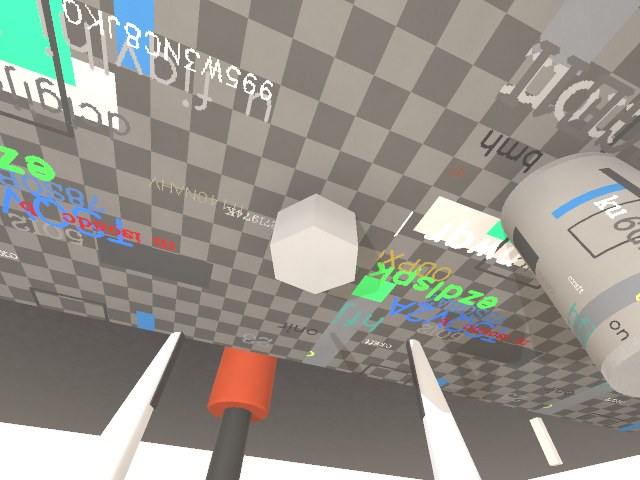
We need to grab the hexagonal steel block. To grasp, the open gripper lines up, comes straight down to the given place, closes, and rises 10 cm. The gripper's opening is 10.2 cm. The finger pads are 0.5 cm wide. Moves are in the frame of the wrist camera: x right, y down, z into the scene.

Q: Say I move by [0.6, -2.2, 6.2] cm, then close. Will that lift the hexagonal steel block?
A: No

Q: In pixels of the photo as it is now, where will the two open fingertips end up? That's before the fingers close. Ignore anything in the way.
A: [235, 271] and [387, 275]
